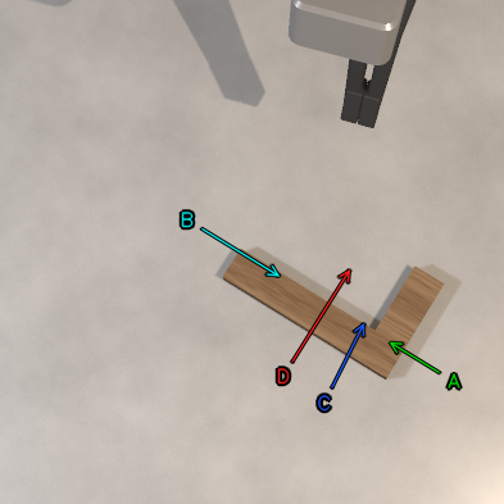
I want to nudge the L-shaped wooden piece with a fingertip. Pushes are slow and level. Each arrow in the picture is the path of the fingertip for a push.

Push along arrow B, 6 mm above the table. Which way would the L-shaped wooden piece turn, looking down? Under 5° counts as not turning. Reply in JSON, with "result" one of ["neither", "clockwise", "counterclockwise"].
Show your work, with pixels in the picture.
The push goes from [201, 228] to [278, 275].
In the picture, it goes mostly right.
The center of mass is at [340, 312].
The push's line passes through the center of mass.
Pushing right, through the center of mass, slides it with almost no turn.
Answer: {"result": "neither"}
